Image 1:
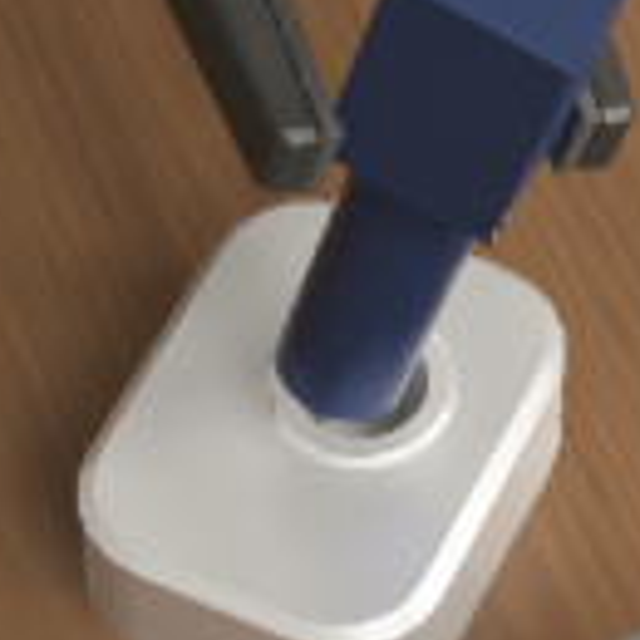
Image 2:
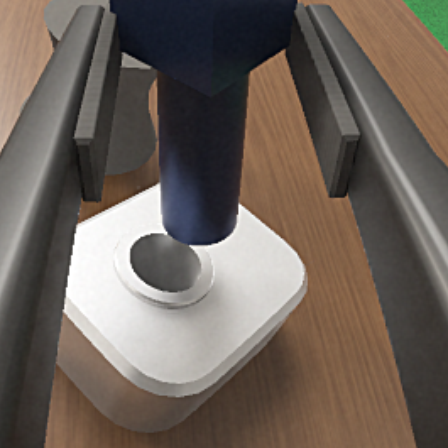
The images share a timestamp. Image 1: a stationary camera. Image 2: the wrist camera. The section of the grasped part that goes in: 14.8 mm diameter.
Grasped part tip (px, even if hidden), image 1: (334, 378)
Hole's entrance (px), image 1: (361, 381)
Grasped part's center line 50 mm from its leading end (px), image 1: (470, 76)
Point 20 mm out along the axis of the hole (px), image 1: (361, 279)
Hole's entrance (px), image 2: (165, 261)
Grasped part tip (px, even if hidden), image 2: (199, 224)
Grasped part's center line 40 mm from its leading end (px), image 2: (203, 46)
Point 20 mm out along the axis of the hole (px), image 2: (196, 194)
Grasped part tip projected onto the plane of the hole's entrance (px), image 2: (186, 250)
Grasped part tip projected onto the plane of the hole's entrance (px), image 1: (335, 419)
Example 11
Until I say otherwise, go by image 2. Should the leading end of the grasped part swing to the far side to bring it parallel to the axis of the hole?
No
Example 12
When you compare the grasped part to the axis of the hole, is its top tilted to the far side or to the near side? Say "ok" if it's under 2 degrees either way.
Near side
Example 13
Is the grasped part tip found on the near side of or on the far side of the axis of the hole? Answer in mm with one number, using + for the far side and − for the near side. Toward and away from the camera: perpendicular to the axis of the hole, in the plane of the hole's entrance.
5.1
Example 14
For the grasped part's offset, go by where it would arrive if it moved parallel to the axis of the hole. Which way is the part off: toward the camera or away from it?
Away from the camera, 5.1 mm.
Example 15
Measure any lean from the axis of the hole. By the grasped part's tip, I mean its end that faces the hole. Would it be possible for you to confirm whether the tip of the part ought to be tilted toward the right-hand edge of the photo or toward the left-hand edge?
It ought to be tilted toward the left-hand edge.
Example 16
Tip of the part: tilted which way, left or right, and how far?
16° to the right
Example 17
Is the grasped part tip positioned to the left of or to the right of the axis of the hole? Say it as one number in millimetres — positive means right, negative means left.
2.8
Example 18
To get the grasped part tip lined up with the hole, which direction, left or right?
Left
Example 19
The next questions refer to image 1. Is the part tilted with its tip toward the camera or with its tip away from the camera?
It's tilted 5° with its tip toward the camera.
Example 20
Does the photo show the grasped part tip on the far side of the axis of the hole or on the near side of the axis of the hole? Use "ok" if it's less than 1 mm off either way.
Near side
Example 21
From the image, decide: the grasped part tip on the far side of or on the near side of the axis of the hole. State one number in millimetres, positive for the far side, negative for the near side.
-5.0
